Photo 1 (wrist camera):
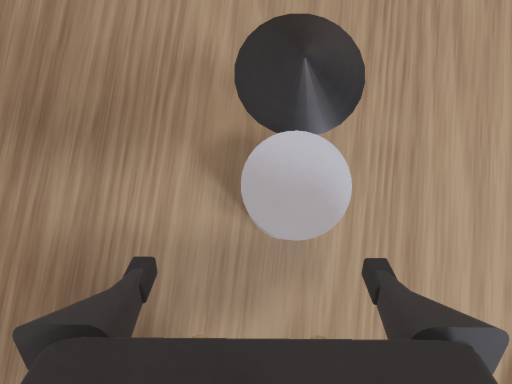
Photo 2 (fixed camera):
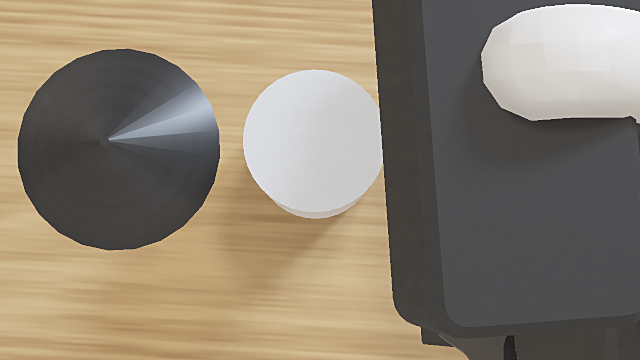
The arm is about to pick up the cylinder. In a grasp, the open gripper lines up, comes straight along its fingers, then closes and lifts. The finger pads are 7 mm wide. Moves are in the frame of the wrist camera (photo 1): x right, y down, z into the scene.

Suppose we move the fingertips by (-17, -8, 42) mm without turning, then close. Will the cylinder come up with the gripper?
No

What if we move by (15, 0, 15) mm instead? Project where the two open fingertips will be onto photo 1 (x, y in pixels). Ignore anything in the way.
(196, 258) and (383, 259)

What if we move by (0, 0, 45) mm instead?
(179, 248) and (337, 249)
